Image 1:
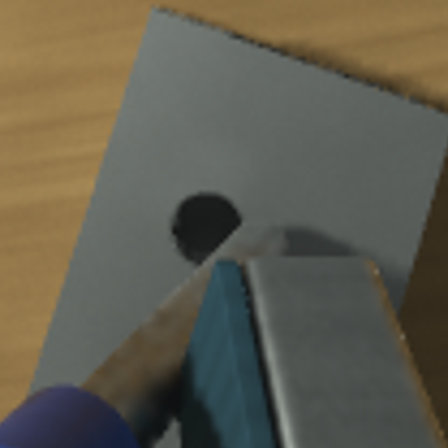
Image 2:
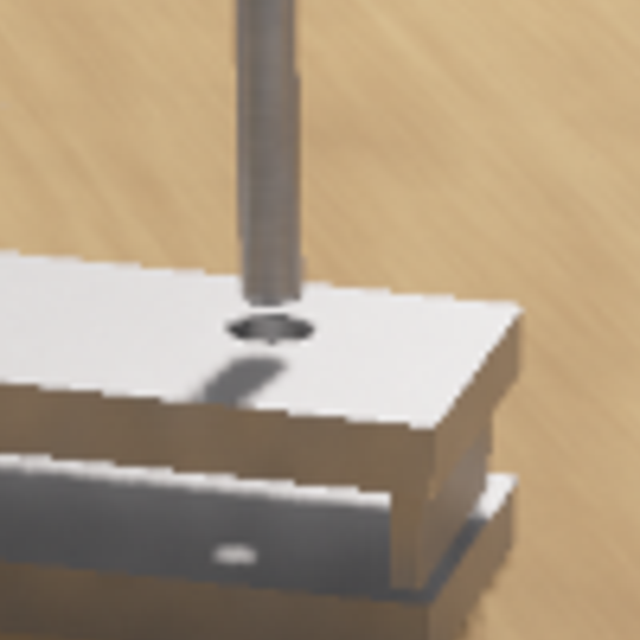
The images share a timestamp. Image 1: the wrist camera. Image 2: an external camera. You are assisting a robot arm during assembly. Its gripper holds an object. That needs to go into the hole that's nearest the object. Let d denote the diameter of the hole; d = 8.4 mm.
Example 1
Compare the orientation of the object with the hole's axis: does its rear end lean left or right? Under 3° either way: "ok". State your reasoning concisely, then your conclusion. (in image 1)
Tip at [262, 246]
50 mm back along its center line: [133, 396]
If it were straight, that would be at [324, 410]
The difference has a component of 189.8 px left
At about 14.24 px/mm, that's 189.8 / 14.24 = 13.3 mm
Its rear end leans asin(13.3 / 50) = 15° that way, so its tip points right
=> Left
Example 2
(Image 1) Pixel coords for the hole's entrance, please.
[208, 231]
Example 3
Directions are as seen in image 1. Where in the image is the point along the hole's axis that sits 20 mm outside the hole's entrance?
[216, 274]
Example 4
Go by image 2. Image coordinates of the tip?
[271, 304]
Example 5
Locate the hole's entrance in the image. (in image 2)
[271, 328]
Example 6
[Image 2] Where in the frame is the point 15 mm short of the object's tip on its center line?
[268, 154]
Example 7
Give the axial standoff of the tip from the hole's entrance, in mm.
4.6
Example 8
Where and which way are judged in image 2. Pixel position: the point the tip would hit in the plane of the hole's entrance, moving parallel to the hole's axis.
[270, 348]
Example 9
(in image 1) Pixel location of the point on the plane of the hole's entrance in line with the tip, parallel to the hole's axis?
[259, 237]
